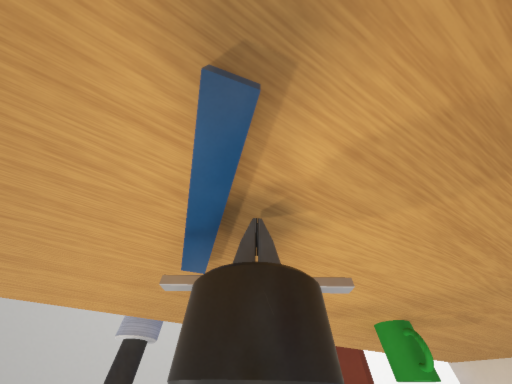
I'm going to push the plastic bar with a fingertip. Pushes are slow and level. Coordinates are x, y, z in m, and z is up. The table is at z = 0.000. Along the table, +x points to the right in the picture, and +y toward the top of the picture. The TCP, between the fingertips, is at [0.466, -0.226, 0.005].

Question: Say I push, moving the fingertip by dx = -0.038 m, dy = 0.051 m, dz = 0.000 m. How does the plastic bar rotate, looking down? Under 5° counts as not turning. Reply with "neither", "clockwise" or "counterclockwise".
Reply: counterclockwise
